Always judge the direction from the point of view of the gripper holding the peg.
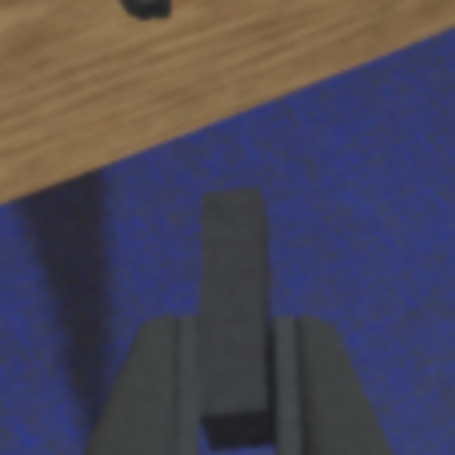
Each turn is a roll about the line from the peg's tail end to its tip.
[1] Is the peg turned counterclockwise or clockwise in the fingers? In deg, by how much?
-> 10 deg counterclockwise

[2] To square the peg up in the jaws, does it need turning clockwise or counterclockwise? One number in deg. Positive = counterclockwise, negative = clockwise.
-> -10
